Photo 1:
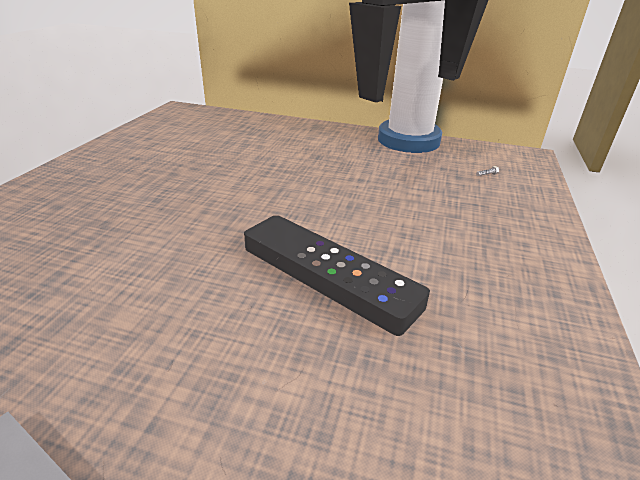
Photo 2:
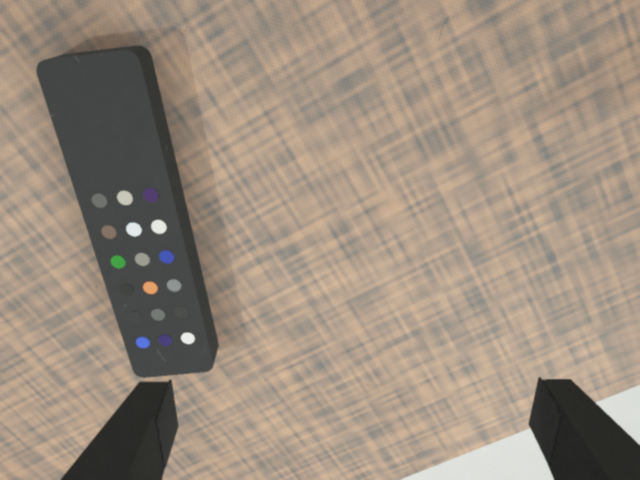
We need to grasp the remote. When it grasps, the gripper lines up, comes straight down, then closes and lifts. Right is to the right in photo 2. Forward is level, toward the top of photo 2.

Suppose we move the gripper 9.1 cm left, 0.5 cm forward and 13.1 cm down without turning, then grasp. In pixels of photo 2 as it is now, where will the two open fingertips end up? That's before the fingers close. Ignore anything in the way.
(47, 205) and (249, 204)

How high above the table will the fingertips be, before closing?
0.8 cm

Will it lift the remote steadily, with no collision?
Yes.

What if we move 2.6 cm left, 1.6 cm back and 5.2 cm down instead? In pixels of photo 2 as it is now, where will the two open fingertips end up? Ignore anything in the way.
(141, 337) and (404, 336)

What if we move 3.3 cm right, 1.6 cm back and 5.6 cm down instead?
(303, 332) and (560, 330)

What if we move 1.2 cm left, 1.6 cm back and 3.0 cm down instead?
(164, 376) and (455, 374)

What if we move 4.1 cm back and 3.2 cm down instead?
(209, 428) and (481, 427)

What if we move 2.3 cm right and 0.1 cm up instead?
(259, 406) and (619, 404)

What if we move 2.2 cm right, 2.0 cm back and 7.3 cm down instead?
(275, 315) and (513, 313)

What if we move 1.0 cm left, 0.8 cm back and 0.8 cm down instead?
(151, 404) and (486, 402)
